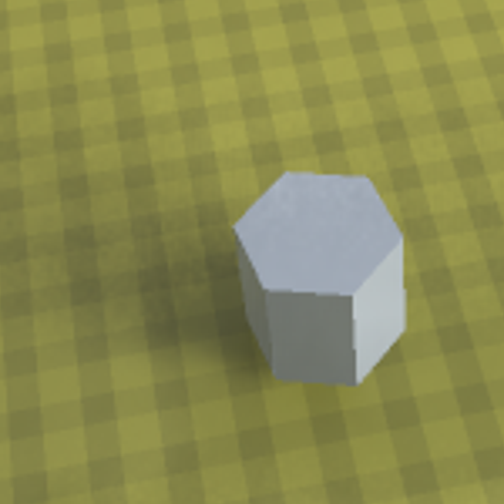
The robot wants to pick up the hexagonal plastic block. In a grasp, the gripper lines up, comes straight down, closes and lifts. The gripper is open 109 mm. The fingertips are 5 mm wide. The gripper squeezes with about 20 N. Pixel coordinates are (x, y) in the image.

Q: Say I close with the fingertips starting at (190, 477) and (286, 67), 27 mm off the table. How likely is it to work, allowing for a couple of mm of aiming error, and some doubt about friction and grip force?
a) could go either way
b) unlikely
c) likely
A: b
